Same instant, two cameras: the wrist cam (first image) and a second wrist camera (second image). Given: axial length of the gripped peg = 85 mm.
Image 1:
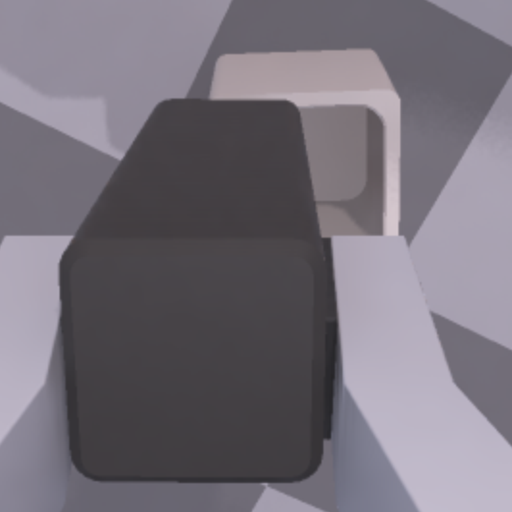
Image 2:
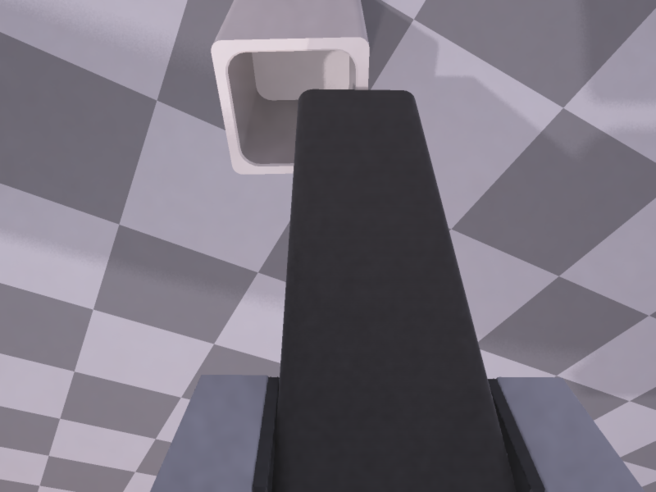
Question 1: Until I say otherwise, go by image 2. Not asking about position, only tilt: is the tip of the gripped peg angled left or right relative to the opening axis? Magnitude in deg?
0 deg
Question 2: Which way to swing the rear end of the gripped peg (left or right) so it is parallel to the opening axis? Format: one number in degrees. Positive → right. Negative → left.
0
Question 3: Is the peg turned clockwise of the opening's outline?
Yes.
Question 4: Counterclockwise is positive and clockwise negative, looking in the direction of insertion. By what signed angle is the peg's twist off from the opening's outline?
-2°
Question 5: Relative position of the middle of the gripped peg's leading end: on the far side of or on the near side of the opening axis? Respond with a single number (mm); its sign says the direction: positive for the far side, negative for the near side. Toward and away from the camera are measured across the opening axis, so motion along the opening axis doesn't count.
4
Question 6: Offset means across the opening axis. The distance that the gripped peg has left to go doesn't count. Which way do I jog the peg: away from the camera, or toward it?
toward
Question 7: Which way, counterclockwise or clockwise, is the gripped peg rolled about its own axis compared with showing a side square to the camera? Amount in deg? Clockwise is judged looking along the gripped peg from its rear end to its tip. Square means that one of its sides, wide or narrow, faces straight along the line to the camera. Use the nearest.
7 deg clockwise
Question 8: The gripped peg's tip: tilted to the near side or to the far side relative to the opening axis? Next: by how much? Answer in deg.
4 deg to the near side
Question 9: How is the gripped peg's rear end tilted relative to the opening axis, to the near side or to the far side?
far side
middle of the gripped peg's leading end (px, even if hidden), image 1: (227, 172)
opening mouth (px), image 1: (305, 187)
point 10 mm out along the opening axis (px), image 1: (307, 206)
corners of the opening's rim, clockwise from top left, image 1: (222, 111), (384, 105), (383, 258), (230, 264)
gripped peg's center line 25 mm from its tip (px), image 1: (220, 209)
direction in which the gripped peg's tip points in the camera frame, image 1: [0.01, -0.35, 0.94]
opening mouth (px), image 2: (294, 112)
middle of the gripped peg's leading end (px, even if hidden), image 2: (354, 137)
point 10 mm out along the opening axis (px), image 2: (292, 136)
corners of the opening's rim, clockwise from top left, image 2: (224, 53), (356, 50), (354, 163), (242, 165)
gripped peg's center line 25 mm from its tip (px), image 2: (360, 218)
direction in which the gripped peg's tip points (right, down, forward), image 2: [-0.01, -0.72, 0.69]
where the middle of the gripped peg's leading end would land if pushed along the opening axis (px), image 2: (353, 128)
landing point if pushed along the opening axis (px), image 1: (227, 165)
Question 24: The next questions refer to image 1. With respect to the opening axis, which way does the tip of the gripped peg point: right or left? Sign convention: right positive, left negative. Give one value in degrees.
0
